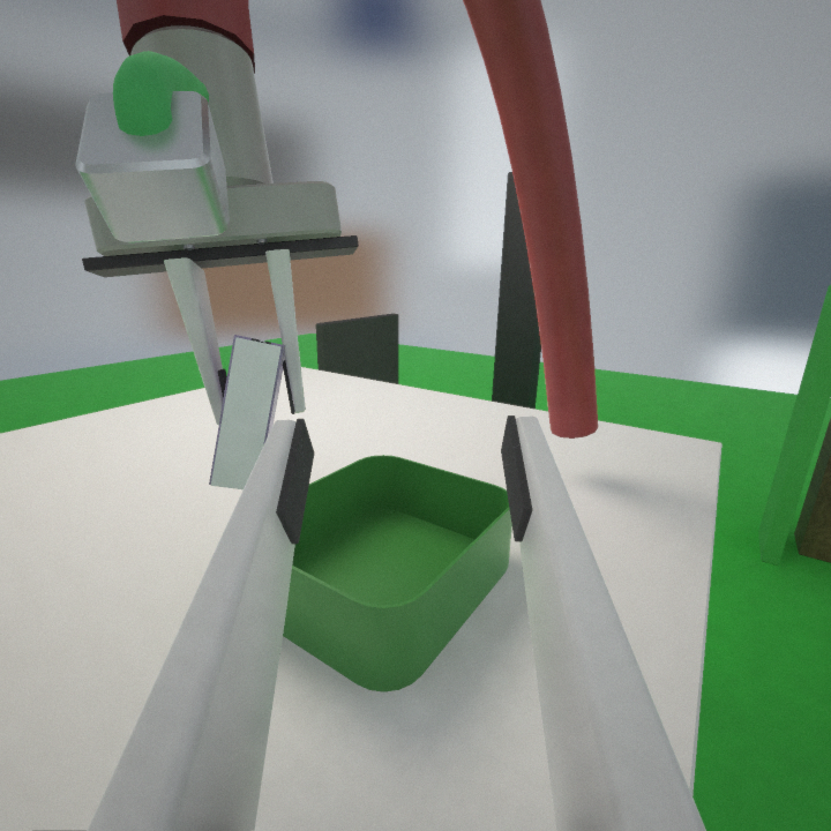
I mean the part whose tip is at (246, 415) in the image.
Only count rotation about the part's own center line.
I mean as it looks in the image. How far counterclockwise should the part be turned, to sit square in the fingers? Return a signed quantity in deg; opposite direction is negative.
19.9
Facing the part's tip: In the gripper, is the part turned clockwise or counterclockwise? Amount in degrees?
Clockwise, 19.9°
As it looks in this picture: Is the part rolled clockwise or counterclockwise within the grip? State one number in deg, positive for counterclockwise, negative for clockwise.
-19.9
